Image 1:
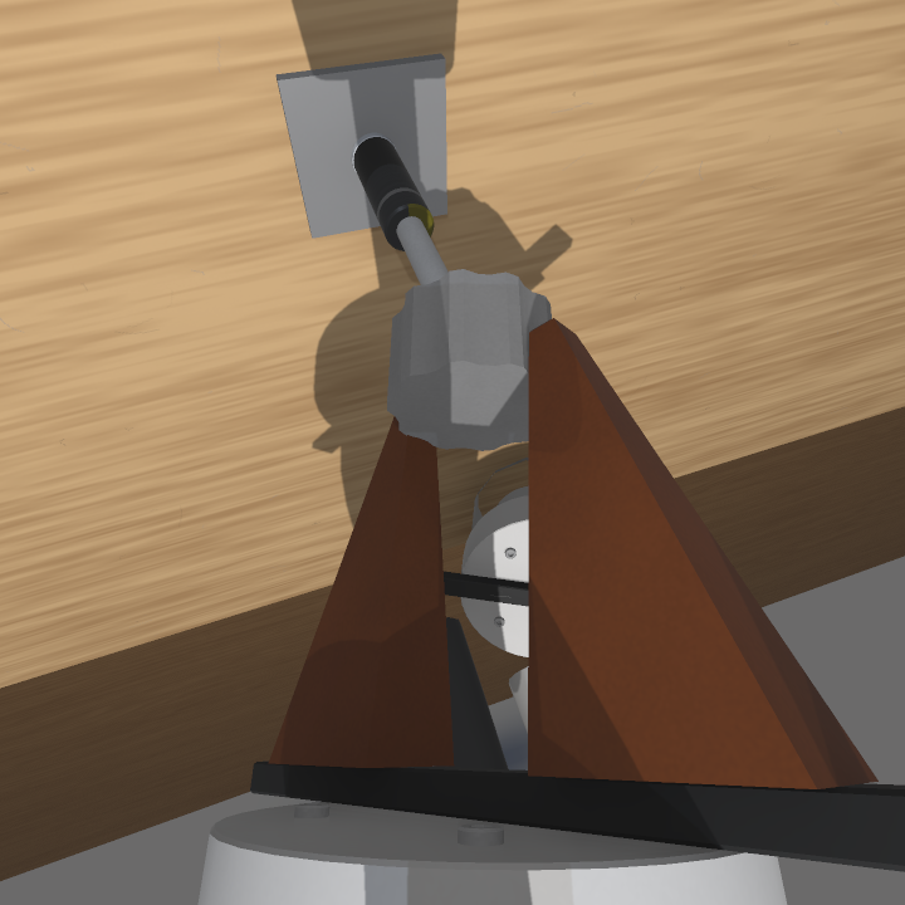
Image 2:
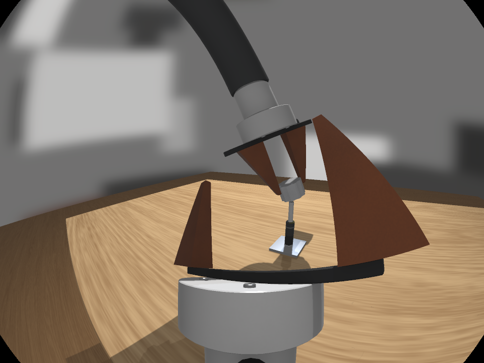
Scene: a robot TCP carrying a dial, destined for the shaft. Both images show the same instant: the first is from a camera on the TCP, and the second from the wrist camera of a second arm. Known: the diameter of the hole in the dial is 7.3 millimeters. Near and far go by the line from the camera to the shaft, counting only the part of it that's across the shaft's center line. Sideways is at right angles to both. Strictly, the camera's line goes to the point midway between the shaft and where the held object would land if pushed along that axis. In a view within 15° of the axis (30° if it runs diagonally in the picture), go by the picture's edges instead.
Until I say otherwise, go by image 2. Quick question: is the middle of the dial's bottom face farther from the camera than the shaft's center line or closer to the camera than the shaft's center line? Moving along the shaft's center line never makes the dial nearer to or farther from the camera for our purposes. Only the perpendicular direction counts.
Closer
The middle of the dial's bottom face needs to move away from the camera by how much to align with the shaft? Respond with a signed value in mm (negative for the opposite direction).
1.8
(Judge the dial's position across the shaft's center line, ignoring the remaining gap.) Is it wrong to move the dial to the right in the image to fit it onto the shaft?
Yes
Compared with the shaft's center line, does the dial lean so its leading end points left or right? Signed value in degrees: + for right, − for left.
20
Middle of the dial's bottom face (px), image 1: (472, 327)
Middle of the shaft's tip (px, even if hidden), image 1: (446, 302)
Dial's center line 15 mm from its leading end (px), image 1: (473, 386)
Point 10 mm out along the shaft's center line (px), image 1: (460, 331)
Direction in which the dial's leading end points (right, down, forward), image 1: [0.00, -0.89, 0.45]
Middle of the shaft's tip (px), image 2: (291, 201)
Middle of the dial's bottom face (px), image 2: (293, 196)
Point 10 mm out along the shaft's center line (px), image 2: (291, 194)
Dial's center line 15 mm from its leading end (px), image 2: (290, 186)
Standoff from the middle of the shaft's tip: 8.8 mm
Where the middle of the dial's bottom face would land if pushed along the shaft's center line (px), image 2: (293, 202)
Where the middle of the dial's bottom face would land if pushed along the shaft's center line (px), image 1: (459, 302)
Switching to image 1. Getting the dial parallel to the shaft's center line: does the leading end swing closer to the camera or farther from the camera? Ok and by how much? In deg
3° farther
